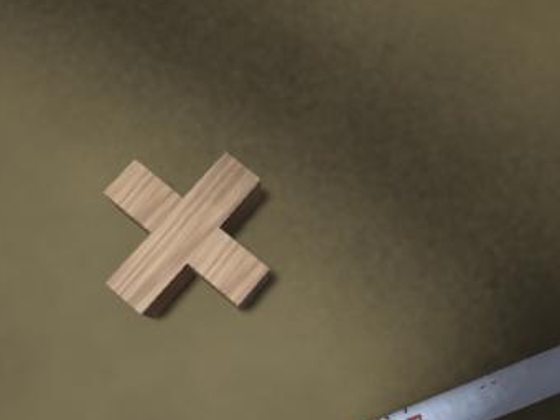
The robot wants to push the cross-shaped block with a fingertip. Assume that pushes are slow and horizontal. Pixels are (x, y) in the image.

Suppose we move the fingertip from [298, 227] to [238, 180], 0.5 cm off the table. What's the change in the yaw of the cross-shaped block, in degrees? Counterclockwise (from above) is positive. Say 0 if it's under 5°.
22
